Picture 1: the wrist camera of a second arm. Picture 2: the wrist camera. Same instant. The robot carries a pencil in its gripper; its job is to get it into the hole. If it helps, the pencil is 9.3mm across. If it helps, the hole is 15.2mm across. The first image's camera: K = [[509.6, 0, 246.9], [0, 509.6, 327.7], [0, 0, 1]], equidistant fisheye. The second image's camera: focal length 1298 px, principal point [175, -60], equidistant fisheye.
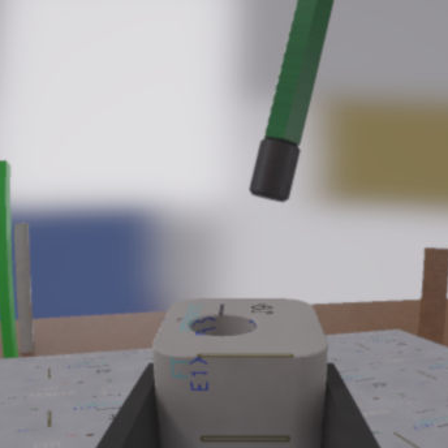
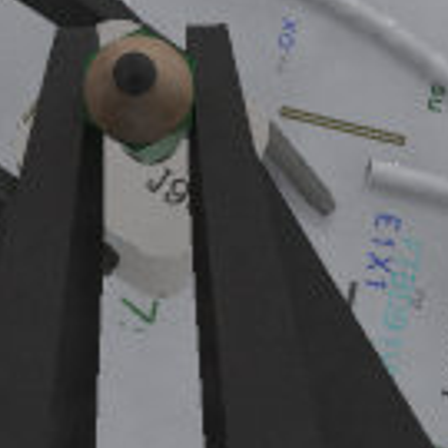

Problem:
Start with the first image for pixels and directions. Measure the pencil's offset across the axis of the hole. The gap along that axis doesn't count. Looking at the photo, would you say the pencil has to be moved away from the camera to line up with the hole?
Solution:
No
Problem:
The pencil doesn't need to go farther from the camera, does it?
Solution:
No, it doesn't.
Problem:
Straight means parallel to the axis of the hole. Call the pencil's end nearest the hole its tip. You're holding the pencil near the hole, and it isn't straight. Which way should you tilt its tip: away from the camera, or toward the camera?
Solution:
away
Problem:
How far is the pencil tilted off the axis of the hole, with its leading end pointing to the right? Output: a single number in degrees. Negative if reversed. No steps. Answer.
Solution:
-13
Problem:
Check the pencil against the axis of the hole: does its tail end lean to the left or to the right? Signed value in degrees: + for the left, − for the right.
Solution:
-13
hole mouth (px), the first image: [223, 323]
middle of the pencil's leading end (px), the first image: [267, 198]
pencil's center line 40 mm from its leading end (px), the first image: [306, 36]
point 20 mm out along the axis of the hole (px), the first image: [222, 234]
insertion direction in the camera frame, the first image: [0.00, 0.94, 0.33]
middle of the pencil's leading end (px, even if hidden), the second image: [151, 136]
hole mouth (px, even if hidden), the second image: [147, 116]
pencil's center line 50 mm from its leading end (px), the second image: [147, 124]
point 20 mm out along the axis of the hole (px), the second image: [149, 80]
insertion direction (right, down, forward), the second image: [-0.03, 0.43, 0.90]
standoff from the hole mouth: 27 mm
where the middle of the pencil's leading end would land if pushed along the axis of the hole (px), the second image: [148, 179]
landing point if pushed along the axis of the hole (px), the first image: [266, 314]
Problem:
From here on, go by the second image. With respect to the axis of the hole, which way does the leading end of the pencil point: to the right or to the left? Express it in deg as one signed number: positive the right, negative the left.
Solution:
1
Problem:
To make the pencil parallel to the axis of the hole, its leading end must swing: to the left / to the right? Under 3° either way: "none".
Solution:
none
